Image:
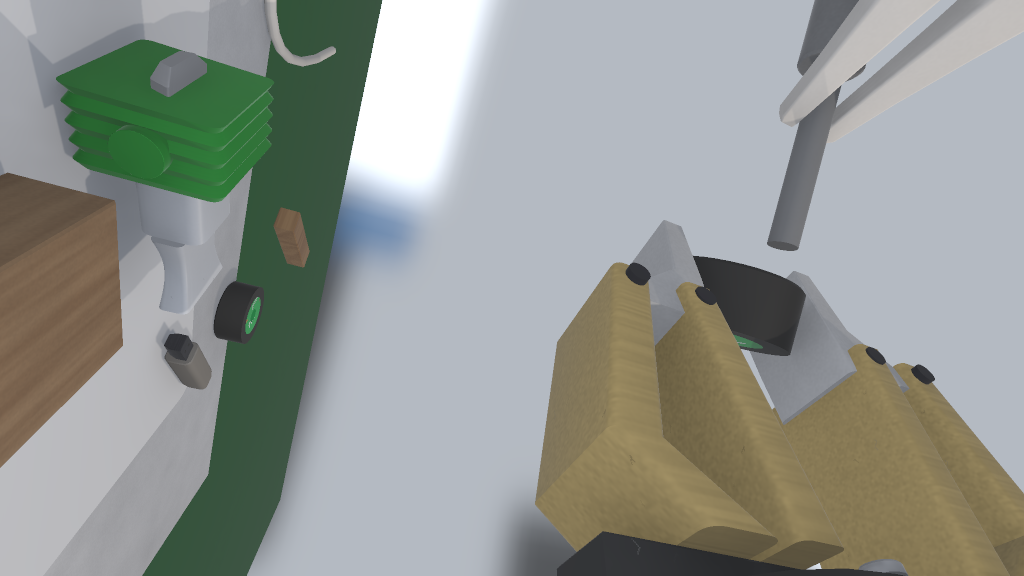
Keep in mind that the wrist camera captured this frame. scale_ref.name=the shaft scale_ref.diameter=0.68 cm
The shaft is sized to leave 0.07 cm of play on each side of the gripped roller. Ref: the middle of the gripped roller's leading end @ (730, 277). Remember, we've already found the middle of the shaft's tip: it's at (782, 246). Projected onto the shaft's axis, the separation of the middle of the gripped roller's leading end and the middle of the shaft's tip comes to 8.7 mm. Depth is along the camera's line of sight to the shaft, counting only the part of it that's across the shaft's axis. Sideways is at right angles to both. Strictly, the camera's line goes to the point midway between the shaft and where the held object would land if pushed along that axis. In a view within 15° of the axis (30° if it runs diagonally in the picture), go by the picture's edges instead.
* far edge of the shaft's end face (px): (780, 249)
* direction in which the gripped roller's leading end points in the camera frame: [0.30, -0.95, 0.08]
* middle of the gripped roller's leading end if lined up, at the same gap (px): (773, 281)
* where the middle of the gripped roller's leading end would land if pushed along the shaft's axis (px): (739, 245)
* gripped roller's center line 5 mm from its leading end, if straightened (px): (725, 296)

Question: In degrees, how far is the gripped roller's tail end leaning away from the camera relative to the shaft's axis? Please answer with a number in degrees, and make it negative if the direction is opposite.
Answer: 0

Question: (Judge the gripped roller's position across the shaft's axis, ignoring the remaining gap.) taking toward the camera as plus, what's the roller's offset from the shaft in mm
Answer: -6.4 mm

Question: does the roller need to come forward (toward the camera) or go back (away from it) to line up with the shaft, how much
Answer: forward, 6.4 mm
